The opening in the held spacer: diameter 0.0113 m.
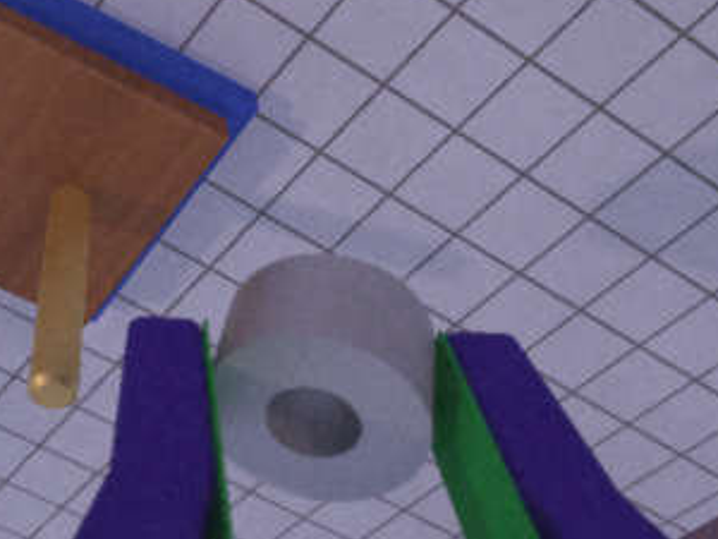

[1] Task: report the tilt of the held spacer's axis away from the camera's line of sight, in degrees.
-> 39

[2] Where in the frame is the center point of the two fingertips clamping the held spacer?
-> (313,366)

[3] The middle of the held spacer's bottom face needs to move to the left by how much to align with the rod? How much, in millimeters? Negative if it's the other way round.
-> 39

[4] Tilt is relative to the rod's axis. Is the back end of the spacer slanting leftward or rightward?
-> It slants leftward.

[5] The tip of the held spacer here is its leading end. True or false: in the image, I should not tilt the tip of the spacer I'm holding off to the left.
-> False

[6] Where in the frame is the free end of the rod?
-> (52,396)

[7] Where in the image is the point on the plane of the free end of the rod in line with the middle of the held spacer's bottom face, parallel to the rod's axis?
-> (323,316)

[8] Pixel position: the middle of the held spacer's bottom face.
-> (327,334)

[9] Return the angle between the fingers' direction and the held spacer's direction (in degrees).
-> 16

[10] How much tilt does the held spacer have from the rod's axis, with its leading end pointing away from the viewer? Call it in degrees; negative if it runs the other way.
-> 3

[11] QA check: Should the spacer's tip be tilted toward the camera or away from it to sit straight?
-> The tip should be tilted 3° toward the camera.

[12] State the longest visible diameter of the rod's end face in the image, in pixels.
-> 38

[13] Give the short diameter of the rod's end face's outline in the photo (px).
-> 26

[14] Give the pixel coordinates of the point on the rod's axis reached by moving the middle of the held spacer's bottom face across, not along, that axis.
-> (51,414)

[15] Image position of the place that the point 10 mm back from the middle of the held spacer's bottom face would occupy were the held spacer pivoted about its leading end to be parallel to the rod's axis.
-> (340,388)

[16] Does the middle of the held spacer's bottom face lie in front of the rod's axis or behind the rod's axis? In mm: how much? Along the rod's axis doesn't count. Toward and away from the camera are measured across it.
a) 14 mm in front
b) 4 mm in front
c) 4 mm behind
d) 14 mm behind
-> a

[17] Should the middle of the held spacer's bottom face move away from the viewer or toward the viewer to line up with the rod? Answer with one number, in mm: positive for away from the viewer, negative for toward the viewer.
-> 14

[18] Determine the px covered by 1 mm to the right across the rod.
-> 6.6
